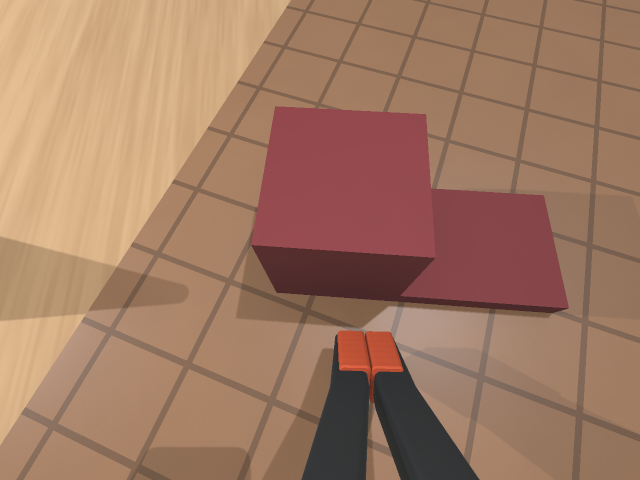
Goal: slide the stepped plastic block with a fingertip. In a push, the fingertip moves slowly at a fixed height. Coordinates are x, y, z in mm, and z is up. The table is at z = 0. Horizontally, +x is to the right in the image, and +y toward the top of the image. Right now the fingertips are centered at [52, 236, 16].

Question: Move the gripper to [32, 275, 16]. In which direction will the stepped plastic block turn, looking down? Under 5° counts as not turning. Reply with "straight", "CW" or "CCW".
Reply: CW

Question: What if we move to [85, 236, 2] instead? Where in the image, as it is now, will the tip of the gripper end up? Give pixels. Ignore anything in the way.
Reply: [444, 350]

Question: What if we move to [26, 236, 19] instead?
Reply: [289, 346]

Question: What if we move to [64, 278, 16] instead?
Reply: [386, 239]

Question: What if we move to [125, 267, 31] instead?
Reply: [576, 249]
